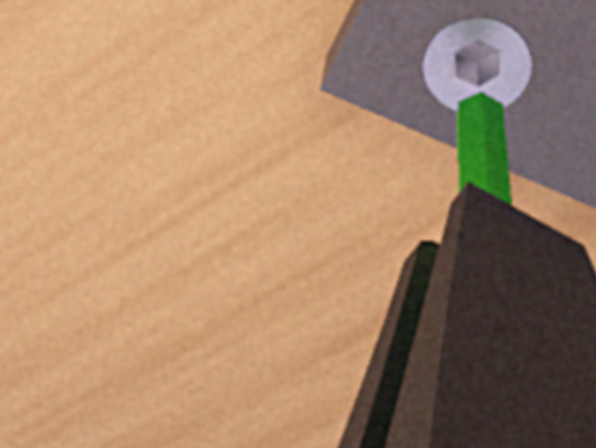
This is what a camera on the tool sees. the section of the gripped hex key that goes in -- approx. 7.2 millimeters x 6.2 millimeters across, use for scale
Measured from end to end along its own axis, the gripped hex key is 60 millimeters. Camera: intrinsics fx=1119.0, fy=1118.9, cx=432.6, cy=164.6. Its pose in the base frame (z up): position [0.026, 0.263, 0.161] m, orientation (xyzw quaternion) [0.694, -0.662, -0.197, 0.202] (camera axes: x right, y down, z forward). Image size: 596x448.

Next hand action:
Turn the gripped hex key 6 degrees counterclockwise, as seen from its rear end. Then slide it straight in.
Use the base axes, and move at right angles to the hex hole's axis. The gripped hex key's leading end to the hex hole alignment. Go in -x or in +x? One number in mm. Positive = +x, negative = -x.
-0.1
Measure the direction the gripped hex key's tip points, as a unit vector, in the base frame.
[0.00, 0.00, -1.00]
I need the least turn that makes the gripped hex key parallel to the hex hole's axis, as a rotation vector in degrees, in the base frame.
[0, 0, 0]
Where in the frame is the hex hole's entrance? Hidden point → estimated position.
(477, 67)
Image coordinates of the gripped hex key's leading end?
(479, 112)
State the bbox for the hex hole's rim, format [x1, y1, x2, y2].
[454, 45, 499, 88]
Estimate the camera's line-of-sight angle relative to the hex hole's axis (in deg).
28 degrees
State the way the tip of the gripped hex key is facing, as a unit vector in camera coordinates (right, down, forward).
[0.01, -0.54, 0.84]
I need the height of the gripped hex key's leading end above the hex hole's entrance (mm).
13.5 mm
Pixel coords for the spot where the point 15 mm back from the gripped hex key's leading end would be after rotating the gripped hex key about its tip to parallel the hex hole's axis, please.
(482, 171)
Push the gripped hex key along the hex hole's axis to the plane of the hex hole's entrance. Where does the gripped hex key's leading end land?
(476, 66)
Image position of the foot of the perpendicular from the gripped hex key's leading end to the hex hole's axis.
(479, 112)
